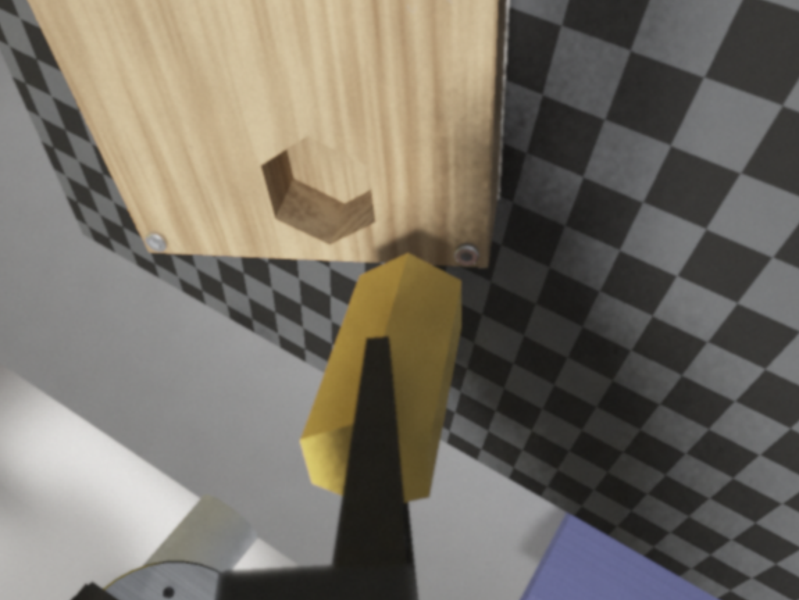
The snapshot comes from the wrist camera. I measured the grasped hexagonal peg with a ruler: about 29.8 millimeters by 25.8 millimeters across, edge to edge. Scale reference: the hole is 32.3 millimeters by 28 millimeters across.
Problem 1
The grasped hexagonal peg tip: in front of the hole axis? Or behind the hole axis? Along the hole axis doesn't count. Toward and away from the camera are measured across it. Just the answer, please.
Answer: behind
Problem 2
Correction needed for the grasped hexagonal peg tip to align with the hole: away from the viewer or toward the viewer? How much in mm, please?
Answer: toward, 9.6 mm
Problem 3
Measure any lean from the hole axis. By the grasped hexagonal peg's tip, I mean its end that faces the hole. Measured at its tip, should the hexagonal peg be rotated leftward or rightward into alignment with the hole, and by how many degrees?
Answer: Leftward, 2°
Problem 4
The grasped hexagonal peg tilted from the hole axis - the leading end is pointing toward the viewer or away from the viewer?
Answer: away
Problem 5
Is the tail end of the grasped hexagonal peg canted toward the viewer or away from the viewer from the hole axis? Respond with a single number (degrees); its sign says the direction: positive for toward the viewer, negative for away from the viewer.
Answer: 4
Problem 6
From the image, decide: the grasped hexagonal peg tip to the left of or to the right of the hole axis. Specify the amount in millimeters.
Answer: right, 30.7 mm
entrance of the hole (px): (319, 194)
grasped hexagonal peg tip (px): (411, 301)
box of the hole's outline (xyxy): [262, 139, 374, 242]
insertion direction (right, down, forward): [0.19, -0.79, 0.58]
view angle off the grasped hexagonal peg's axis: 40°
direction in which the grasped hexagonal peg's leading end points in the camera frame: [0.21, -0.74, 0.64]
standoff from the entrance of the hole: 16.7 mm
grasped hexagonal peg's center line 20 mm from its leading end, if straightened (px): (398, 359)
